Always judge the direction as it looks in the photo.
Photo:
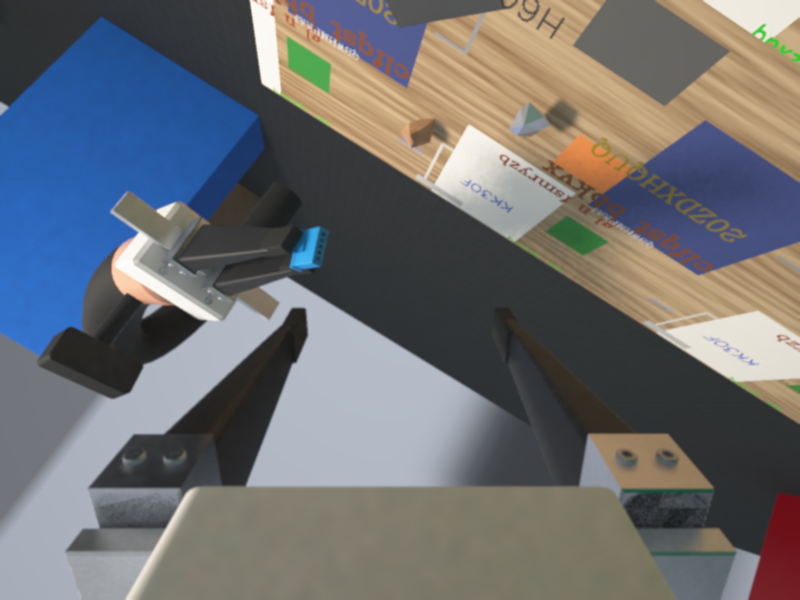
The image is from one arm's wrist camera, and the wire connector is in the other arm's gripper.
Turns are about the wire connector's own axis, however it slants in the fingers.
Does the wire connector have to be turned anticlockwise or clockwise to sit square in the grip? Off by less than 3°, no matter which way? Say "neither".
clockwise
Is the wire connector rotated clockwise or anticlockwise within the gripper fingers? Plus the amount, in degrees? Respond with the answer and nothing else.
18° anticlockwise
